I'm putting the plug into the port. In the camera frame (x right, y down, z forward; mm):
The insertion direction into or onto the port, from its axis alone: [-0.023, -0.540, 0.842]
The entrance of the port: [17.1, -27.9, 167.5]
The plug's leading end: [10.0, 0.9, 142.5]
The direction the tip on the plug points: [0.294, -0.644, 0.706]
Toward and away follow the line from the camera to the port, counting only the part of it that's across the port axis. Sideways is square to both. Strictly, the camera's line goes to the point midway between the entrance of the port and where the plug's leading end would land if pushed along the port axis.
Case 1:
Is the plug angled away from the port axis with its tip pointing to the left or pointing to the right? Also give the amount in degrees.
Right, 20.1 degrees
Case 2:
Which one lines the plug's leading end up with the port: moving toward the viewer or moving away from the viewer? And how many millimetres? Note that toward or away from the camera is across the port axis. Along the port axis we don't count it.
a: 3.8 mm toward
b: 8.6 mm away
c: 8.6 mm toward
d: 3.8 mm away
c
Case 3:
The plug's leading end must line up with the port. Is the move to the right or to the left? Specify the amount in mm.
Right, 10.2 mm
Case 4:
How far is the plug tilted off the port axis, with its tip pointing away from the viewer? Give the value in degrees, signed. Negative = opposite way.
-5.2
